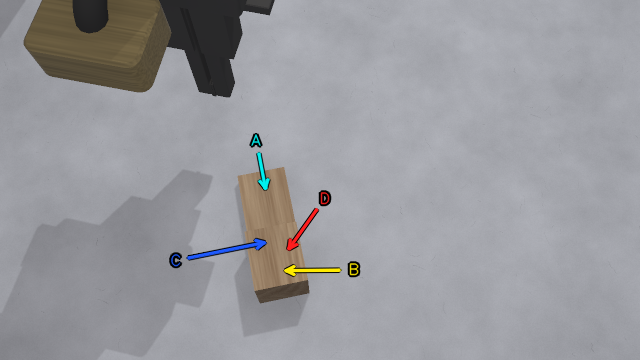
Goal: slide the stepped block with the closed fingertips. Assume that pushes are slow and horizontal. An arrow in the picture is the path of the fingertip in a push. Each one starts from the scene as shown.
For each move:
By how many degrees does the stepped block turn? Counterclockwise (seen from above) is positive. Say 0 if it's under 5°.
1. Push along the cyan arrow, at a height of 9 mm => 0
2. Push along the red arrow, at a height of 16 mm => -16
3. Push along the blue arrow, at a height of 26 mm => 0
